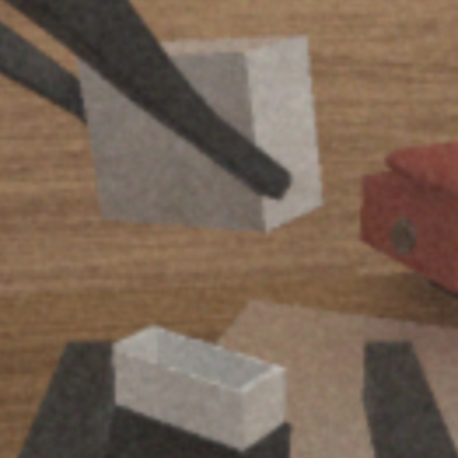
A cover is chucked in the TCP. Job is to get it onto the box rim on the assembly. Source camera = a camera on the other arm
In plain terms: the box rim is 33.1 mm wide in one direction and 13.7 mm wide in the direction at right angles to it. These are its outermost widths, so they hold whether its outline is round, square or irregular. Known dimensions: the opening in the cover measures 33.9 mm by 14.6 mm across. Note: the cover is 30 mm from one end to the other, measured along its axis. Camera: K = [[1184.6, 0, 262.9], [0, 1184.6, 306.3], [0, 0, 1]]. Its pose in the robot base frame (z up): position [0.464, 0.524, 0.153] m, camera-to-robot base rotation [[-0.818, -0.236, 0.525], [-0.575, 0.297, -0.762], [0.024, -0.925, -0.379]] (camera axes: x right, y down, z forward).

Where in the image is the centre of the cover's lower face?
(210, 213)
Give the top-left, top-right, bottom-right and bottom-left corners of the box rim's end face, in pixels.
(107, 347), (152, 325), (285, 368), (243, 393)
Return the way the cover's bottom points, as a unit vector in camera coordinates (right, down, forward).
[0.11, 0.94, 0.32]
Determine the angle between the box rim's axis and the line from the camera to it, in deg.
65.2°
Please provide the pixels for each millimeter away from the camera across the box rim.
2.2
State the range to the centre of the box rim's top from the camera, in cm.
23.0 cm
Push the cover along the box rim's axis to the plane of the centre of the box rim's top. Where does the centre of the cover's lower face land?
(209, 364)
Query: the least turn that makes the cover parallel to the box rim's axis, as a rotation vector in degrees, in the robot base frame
[1, -9, 0]
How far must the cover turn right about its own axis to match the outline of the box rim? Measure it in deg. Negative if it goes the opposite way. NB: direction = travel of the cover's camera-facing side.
-0.2
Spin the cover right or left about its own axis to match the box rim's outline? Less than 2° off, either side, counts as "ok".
ok
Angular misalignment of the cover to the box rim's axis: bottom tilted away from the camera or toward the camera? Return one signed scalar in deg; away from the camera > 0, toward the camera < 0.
-4.0
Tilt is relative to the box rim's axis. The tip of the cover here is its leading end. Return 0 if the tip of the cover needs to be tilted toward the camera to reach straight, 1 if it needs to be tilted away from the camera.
1
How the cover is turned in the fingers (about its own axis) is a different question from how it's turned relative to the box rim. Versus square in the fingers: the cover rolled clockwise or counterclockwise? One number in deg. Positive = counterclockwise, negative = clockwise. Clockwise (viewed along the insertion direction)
24.0
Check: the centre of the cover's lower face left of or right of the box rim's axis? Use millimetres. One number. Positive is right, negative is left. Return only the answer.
2.8
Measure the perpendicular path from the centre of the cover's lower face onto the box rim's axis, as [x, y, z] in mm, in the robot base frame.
[4.0, -0.6, 0.0]
